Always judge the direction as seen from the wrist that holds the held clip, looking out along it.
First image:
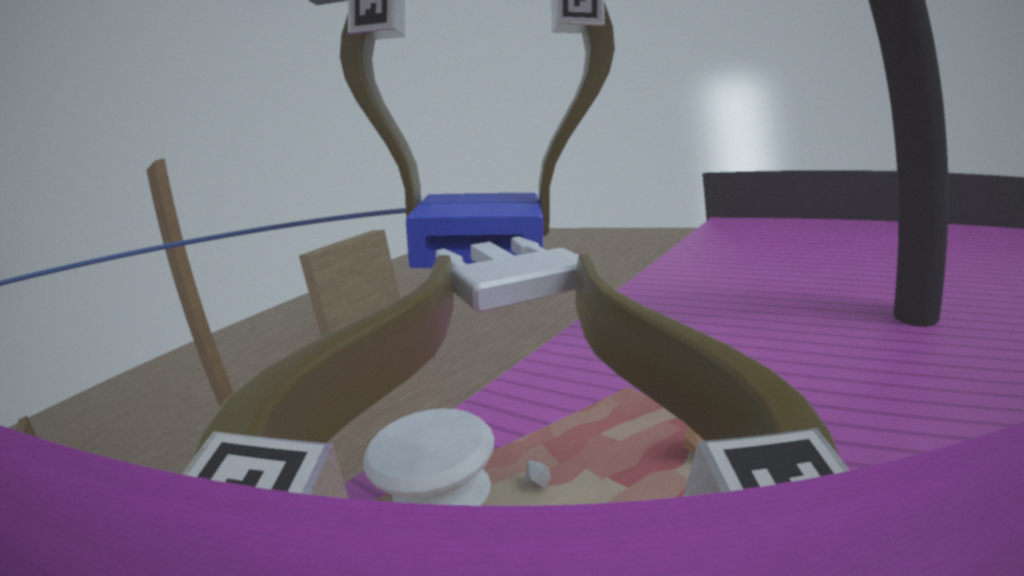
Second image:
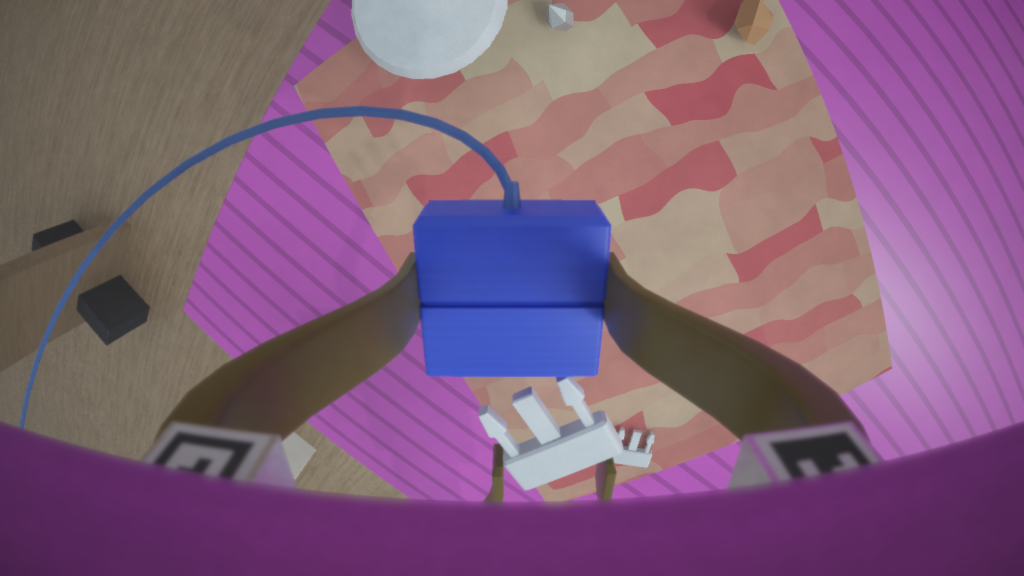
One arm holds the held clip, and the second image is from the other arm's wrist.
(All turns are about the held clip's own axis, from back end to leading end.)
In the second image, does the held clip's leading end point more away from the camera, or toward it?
Toward
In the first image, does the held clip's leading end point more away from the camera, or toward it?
Away
